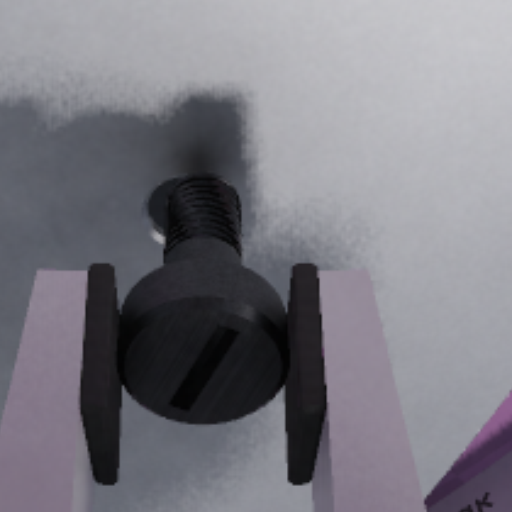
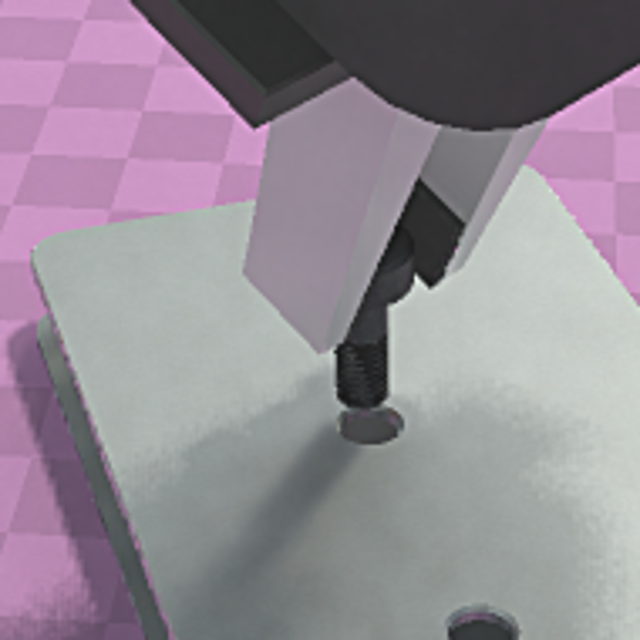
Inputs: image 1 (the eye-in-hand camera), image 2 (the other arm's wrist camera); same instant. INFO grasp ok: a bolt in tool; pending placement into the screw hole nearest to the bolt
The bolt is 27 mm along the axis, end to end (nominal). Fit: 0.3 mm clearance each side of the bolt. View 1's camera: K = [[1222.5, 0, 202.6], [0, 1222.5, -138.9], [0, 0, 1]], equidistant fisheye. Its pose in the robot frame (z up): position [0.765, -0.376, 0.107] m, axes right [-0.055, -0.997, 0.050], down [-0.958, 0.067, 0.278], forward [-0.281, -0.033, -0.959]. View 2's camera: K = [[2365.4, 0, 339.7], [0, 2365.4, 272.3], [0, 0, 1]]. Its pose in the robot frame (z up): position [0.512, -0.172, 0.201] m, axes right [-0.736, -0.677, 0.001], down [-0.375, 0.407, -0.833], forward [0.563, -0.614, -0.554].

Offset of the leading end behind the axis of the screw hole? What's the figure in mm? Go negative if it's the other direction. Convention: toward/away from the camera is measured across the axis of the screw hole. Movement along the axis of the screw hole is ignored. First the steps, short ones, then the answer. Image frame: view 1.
View 1: leading end at [203, 201], screw hole at [186, 212]
View 2: leading end at [362, 393], screw hole at [370, 424]
Let g be the gap along the axis, d the offset away from view 1's camera, and s the offset to the right in view 1
s ≈ 1.8 mm
In view 1 it looks -1.0 mm out along the axis: 0.54 g + 0.84 d - 0.01 s = -1.0
In view 2 it looks 4.4 mm out along the axis: 0.8 g - 0.4 d + 0.46 s = 4.4
Solving: g = 2.9 mm, d = -3.1 mm
So: -3.1
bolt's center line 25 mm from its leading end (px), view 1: [203, 353]
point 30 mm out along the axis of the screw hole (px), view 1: [200, 392]
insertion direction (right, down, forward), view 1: [-0.05, -0.28, 0.96]
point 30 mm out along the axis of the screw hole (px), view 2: [371, 249]
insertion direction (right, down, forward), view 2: [0.00, 0.83, 0.55]
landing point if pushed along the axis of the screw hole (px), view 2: [362, 409]
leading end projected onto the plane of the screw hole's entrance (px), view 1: [201, 187]
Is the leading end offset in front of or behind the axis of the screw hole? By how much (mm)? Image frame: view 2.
behind, 3.4 mm
